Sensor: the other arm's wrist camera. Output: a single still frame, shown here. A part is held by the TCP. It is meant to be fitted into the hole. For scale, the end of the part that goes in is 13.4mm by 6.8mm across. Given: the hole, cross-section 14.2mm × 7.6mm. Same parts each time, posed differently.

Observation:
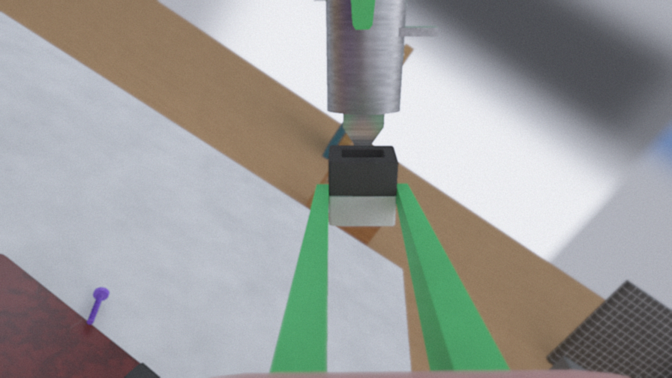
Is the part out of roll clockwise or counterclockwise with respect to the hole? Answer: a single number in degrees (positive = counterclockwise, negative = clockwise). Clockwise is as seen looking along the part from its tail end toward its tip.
0
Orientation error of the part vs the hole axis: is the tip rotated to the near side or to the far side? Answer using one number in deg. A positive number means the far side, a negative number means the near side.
0
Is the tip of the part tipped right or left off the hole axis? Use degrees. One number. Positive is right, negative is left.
0
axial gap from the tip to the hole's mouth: 3 mm

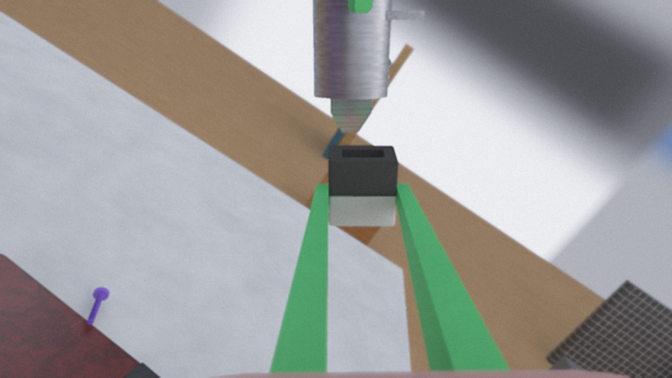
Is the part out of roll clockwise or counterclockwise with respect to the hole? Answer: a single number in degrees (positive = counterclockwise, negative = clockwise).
2
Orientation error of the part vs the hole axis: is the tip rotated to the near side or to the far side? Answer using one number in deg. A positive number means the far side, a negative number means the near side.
-3
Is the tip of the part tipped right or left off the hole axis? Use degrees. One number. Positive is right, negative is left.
0
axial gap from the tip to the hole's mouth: 8 mm

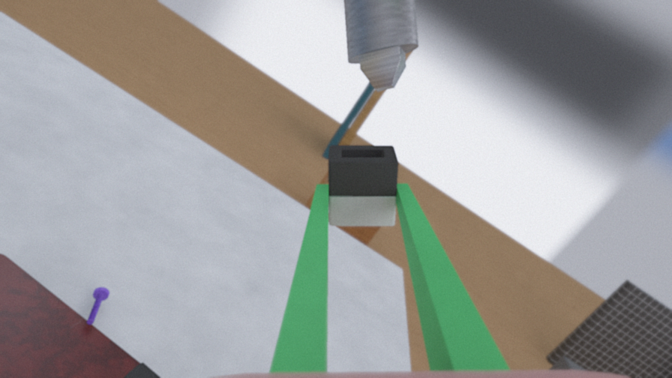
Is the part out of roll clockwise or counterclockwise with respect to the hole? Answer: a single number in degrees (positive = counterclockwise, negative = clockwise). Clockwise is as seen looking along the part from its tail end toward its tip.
-24
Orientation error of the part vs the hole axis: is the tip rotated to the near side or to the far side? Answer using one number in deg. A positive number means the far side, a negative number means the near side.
-33
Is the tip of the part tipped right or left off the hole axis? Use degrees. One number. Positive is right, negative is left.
6
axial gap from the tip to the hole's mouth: 22 mm

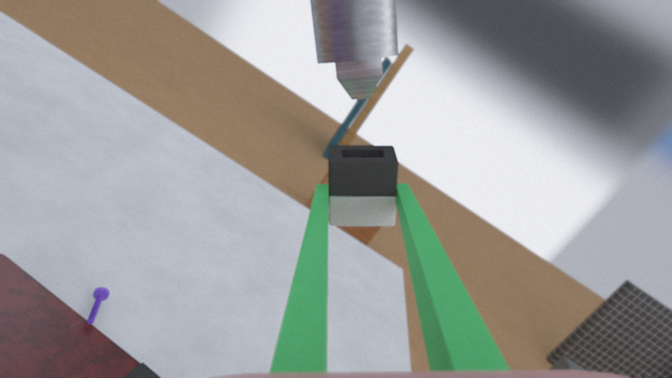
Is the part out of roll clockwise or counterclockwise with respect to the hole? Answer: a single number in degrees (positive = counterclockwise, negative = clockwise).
0
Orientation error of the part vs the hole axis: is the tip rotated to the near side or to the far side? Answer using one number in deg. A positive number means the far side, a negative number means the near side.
-4
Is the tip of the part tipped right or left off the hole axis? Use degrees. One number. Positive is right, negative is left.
6
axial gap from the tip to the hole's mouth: 21 mm

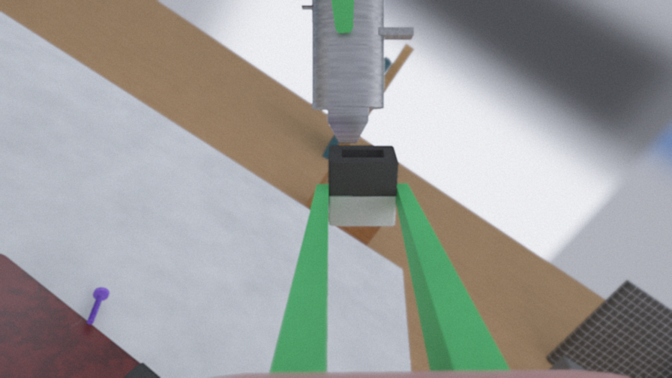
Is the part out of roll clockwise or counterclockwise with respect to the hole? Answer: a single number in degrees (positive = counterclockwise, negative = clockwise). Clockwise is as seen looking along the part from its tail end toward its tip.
0
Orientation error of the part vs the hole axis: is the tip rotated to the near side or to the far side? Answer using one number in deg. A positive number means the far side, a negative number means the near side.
-25
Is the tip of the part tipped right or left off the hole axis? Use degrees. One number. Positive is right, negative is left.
1
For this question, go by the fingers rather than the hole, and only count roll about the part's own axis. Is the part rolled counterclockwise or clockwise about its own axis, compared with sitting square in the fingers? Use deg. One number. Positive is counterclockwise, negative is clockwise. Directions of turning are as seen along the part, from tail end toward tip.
0
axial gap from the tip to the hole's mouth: 4 mm
